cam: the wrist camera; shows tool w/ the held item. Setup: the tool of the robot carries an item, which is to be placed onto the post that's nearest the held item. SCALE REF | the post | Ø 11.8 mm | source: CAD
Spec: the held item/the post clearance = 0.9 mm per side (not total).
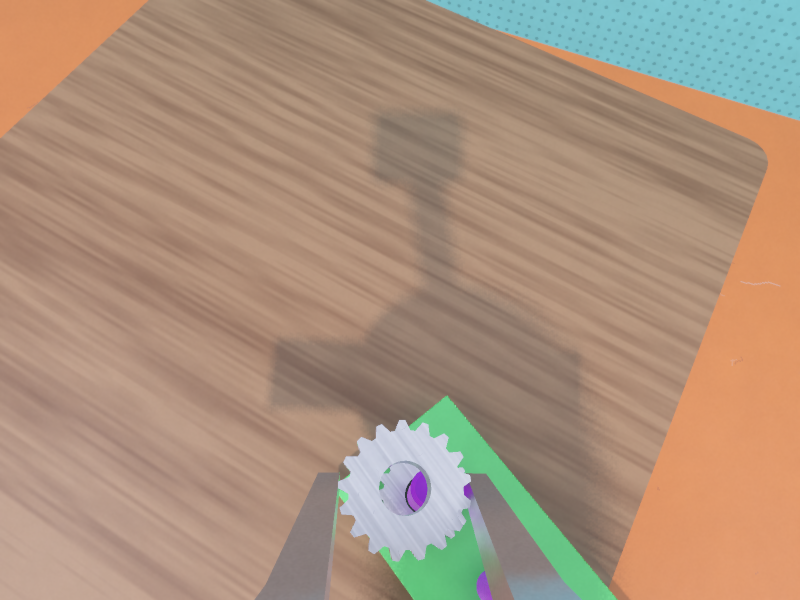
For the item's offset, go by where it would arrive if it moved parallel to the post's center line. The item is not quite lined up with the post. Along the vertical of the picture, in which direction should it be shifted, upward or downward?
Upward
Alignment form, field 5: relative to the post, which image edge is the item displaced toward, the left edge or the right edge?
Left edge
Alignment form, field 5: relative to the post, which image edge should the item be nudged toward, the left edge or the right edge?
Right edge
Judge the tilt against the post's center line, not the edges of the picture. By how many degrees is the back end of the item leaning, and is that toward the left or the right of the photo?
3.1°, toward the right.
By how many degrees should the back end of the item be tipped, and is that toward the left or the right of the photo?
3.1°, toward the left.
